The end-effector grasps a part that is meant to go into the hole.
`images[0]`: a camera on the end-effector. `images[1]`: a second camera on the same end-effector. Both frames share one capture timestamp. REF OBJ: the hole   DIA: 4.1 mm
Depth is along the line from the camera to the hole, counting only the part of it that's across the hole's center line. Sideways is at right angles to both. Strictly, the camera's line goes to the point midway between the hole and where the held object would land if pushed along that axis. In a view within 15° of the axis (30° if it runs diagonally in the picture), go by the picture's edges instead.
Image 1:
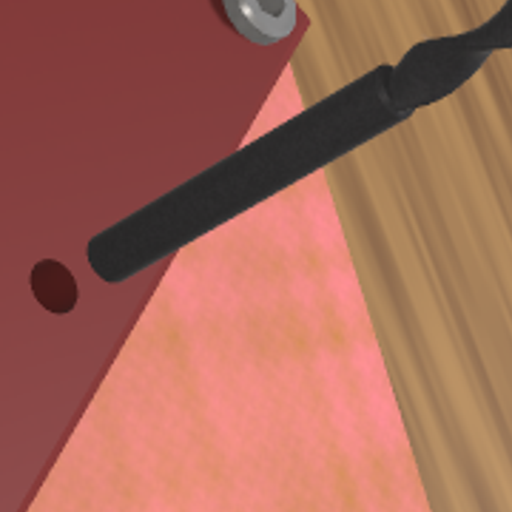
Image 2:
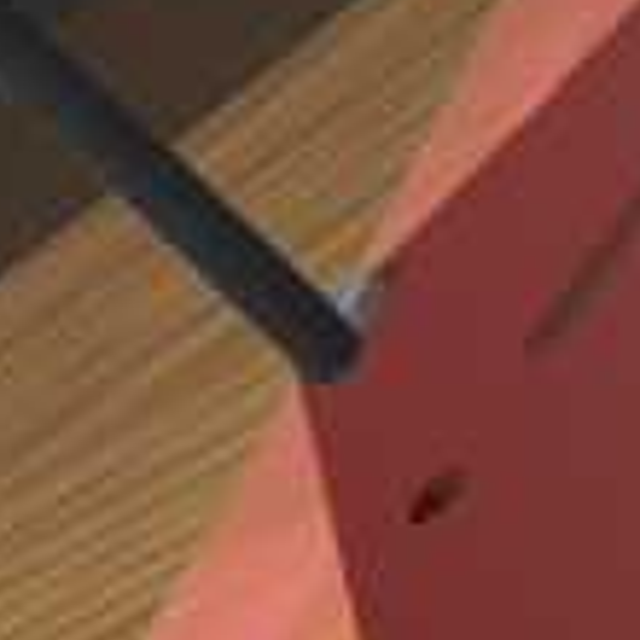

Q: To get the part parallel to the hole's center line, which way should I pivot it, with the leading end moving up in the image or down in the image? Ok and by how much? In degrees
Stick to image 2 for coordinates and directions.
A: 0°

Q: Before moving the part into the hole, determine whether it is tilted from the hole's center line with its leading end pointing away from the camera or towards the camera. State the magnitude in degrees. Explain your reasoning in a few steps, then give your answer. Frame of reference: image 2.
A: If it were straight, the part would be seen about 73° from end-on
It's seen about 69° from end-on
Its tail end leans 73 - 69 = 4° towards the camera, so its leading end points away from the camera
Answer: 4° away

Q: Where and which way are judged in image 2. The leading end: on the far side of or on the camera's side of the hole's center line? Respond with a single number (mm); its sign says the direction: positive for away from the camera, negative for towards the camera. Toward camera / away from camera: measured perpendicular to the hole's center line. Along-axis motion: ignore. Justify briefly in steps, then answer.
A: Image 2: leading end at (340, 362), hole at (437, 493)
Image 1: leading end at (104, 260), hole at (54, 286)
Let g be the gap along the axis, d the offset away from image 2's camera, and s the offset downward in image 2
s ≈ -1.2 mm
In image 2 it looks 8.2 mm out along the axis: 0.93 g + 0.36 d = 8.2
In image 1 it looks 3.7 mm out along the axis: 0.67 g - 0.63 d + 0.4 s = 3.7
Solving: g = 8.1 mm, d = 1.9 mm
Answer: 1.9
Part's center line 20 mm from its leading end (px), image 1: (312, 139)
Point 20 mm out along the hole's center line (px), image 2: (167, 224)
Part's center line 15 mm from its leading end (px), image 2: (136, 163)
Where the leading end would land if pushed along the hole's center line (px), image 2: (444, 467)
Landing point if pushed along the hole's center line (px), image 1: (32, 298)

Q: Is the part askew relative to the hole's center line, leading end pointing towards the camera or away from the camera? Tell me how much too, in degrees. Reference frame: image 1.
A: 4° towards

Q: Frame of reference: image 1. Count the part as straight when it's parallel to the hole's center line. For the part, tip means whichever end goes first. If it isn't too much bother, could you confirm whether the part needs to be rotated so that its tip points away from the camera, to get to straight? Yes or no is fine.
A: Yes
